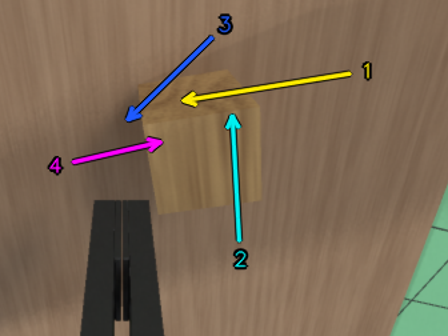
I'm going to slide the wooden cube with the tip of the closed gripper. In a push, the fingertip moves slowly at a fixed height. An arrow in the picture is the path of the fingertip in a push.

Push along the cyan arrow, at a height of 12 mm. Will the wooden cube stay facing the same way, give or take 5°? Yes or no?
No
